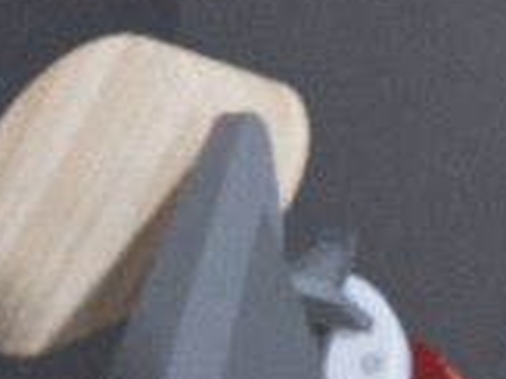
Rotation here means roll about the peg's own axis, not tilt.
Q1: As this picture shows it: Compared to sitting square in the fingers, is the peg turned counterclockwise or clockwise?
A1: Clockwise
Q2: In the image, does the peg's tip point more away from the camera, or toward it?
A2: Away
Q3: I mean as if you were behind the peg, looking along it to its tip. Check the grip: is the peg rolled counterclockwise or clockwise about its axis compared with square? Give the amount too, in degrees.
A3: Clockwise, 30°
